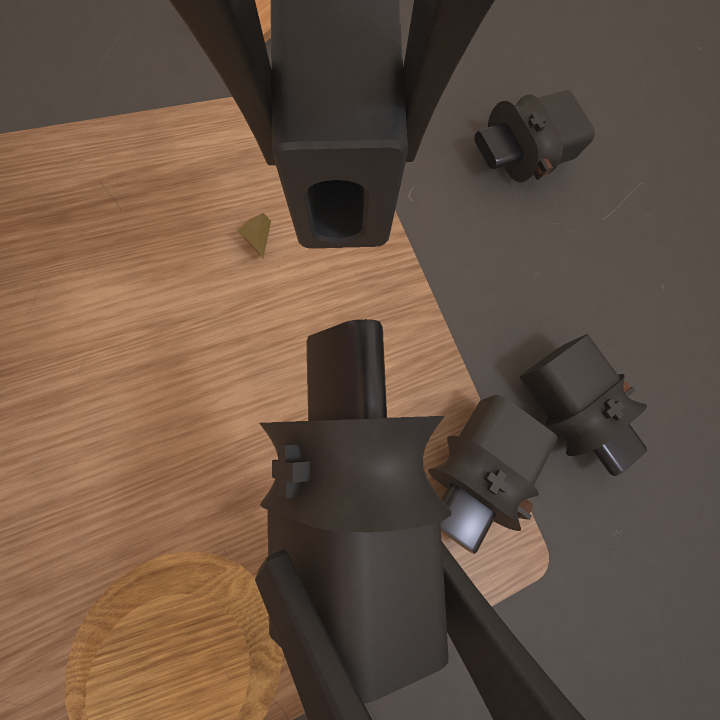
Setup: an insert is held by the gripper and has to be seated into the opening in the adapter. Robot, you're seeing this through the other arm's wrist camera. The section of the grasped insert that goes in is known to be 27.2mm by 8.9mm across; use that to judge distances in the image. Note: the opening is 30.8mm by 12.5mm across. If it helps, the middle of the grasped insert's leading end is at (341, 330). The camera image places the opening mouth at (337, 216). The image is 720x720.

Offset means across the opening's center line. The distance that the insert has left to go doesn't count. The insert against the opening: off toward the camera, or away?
away
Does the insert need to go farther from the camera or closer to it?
Closer to the camera, by 4.5 mm.
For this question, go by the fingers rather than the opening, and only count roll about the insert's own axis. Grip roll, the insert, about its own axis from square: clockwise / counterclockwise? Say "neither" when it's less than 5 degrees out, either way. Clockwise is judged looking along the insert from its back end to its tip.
counterclockwise
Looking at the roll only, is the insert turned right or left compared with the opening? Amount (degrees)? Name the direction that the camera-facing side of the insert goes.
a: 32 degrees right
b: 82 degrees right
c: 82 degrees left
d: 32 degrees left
a
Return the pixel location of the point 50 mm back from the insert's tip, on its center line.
(349, 547)
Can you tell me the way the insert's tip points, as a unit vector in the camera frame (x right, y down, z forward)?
[-0.04, -0.99, 0.13]
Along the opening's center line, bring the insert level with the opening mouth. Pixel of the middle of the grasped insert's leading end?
(338, 224)
